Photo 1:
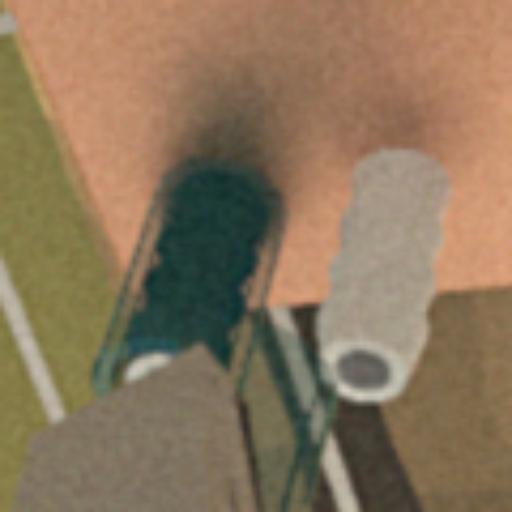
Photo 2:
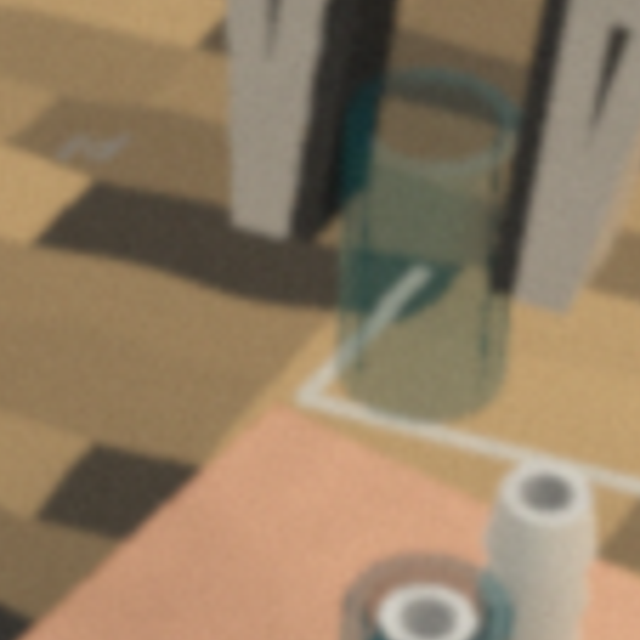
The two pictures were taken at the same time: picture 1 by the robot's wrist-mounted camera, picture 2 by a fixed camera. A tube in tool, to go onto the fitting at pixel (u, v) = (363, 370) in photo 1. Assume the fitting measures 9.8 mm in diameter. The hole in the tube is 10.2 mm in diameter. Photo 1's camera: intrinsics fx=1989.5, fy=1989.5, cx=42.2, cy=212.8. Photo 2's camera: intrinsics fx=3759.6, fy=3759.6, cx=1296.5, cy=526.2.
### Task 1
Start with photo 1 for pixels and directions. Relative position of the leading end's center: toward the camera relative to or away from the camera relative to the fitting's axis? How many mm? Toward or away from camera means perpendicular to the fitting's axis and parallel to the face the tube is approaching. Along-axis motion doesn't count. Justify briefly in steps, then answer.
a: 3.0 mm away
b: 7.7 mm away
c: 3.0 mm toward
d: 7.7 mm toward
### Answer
Photo 1: leading end at (255, 381), fitting at (363, 370)
Photo 2: leading end at (421, 370), fitting at (546, 493)
Let g be the gap along the axis, d the offset away from photo 1's camera, and s the offset to the right in photo 1
s ≈ -8.6 mm
In photo 1 it looks 2.7 mm out along the axis: 0.71 g + 0.7 d + 0.02 s = 2.7
In photo 2 it looks 8.7 mm out along the axis: 0.72 g - 0.53 d + 0.44 s = 8.7
Solving: g = 11.7 mm, d = -7.7 mm
Answer: d

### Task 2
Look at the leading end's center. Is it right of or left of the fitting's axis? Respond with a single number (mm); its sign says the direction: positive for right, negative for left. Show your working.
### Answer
Leading end at (255, 381), fitting at (363, 370)
Gap along the axis ≈ 11.6 mm
Pushed straight on, it lands at (279, 286)
Its miss has a component of 100.4 px left
Scale that way ≈ 11.73 px/mm
Offset = 100.4 / 11.73 = 8.6 mm
Answer: -8.6
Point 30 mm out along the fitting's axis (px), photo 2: (583, 224)
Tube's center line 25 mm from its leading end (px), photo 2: (434, 133)
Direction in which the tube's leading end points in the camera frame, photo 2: [-0.20, 0.72, 0.67]
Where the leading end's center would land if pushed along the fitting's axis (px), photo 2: (410, 471)

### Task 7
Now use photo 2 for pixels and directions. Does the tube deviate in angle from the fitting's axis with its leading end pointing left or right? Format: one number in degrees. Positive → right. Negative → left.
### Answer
2

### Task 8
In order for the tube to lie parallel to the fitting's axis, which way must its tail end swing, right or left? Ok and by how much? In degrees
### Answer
Right, 2°
